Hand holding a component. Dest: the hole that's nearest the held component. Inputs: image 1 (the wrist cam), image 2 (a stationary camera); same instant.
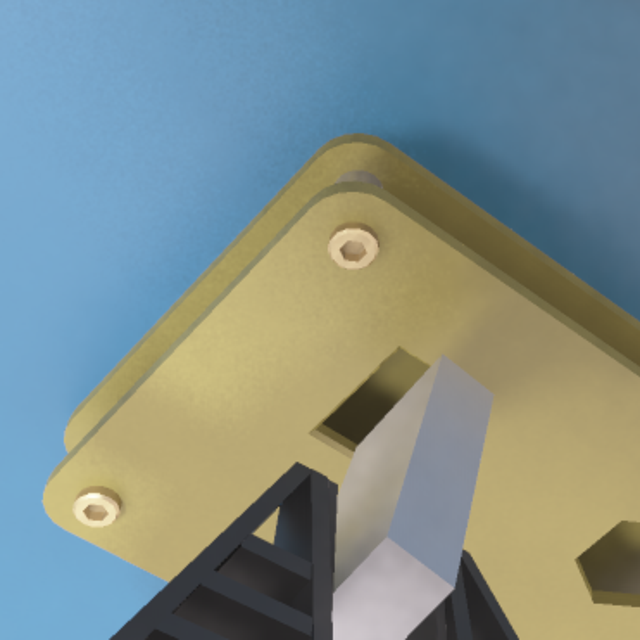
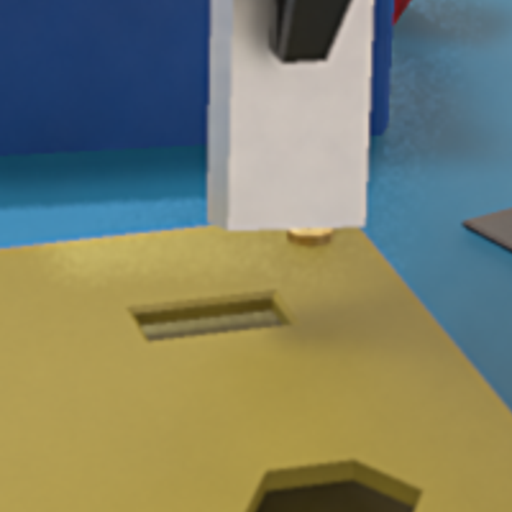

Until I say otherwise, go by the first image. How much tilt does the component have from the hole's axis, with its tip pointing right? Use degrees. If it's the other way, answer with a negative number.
+8.7
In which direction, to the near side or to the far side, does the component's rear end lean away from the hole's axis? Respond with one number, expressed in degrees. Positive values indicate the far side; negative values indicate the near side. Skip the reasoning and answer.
-13.2
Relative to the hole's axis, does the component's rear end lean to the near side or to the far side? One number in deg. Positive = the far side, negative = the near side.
-13.2
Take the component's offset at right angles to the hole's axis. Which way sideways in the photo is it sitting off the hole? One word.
right
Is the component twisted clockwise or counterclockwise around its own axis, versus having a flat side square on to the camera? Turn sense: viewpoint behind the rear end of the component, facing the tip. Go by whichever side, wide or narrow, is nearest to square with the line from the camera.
clockwise
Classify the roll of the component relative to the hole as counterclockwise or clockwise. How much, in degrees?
counterclockwise, 2.1°
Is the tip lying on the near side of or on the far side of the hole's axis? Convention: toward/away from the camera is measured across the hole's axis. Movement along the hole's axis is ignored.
near side
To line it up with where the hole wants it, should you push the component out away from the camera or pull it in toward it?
Push out
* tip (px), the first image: (424, 421)
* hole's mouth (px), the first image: (383, 408)
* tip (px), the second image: (285, 224)
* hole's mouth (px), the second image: (212, 315)
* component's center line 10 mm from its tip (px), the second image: (288, 114)
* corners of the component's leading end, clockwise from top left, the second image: (207, 222), (341, 218), (365, 226), (228, 230)
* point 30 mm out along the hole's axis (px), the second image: (215, 2)
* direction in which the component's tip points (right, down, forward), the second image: [0.00, 0.96, 0.29]
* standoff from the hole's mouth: 8.2 mm
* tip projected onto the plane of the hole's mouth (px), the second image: (283, 305)
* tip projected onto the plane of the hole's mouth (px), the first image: (424, 365)
